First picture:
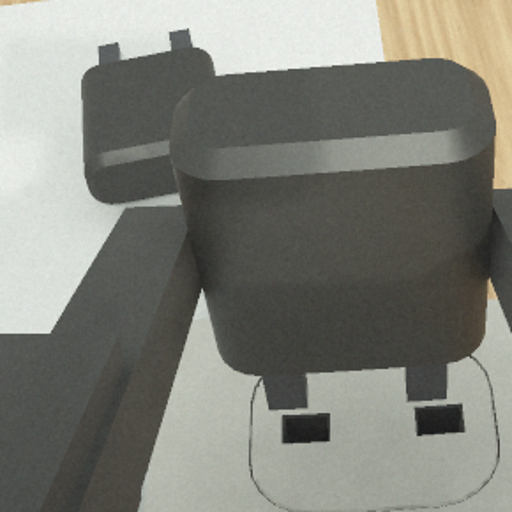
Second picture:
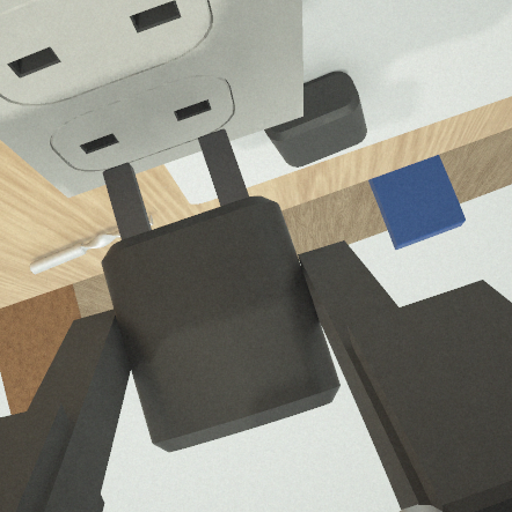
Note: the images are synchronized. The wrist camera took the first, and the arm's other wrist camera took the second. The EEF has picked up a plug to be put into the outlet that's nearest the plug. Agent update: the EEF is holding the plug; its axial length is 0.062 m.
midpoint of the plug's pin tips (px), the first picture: (357, 396)
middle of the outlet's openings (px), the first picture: (372, 424)
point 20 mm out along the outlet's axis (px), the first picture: (367, 353)
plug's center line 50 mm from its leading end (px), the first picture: (336, 172)
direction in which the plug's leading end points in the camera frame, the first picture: [0.13, 0.76, 0.64]
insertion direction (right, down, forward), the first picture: [0.13, 0.76, 0.64]
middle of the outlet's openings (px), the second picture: (145, 127)
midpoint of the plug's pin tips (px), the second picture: (164, 151)
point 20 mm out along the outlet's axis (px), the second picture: (171, 209)
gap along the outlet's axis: 7 mm
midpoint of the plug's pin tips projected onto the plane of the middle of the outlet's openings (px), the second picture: (156, 126)
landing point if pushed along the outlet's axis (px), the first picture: (359, 418)

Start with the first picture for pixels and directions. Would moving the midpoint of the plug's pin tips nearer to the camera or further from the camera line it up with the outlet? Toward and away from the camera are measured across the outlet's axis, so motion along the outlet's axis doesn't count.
nearer

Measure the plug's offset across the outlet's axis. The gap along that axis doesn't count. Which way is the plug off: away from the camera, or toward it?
away

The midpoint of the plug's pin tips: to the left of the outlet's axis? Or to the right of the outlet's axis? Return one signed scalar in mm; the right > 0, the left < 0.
-2

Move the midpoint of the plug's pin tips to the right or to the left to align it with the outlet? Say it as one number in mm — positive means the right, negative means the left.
+2

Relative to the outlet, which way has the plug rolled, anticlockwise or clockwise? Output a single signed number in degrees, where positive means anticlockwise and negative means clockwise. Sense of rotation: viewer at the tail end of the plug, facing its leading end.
0
